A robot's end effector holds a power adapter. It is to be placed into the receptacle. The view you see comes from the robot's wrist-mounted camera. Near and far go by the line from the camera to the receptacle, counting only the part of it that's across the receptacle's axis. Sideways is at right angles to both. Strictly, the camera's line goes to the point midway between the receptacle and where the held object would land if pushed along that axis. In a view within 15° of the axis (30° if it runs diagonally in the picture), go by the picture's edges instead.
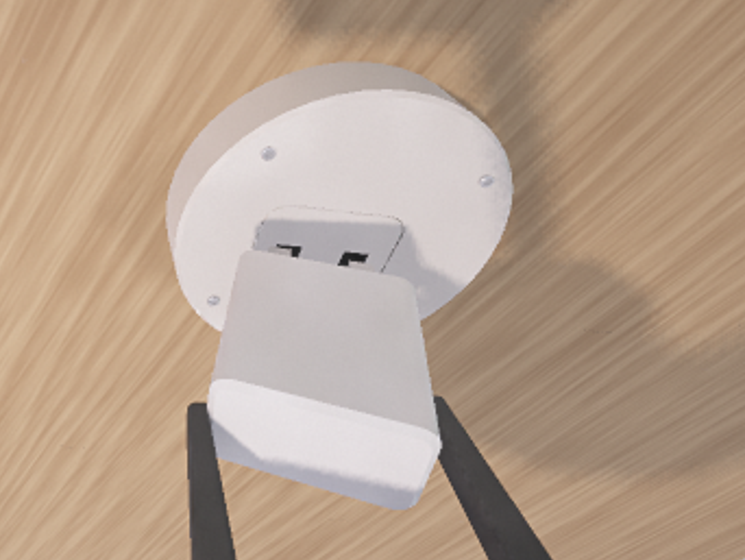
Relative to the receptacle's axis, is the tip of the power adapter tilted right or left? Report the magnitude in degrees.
right, 17°
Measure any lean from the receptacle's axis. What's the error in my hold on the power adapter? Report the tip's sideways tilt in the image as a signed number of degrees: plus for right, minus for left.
17°
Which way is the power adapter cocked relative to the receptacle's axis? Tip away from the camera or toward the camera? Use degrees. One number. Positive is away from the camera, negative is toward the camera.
14
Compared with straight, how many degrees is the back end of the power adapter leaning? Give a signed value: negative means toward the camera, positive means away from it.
-14°
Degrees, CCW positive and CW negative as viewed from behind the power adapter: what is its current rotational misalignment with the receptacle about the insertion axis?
10°
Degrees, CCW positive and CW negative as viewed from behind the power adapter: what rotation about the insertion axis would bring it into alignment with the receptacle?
-10°
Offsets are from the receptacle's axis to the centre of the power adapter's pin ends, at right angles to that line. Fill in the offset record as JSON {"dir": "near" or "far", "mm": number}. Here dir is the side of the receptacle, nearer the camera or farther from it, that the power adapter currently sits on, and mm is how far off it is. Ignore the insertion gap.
{"dir": "near", "mm": 11.6}
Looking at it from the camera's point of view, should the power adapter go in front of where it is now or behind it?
behind
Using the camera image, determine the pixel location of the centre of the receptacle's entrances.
[319, 256]
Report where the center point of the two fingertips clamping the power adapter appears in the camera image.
[311, 406]
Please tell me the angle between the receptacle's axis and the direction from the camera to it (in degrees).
46°
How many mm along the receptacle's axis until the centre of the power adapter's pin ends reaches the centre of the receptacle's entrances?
12.1 mm
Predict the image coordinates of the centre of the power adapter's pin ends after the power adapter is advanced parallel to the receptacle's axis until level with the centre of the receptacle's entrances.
[304, 233]
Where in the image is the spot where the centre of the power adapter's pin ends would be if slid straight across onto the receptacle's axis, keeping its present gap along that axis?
[334, 283]
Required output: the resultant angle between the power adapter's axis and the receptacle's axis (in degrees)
22°
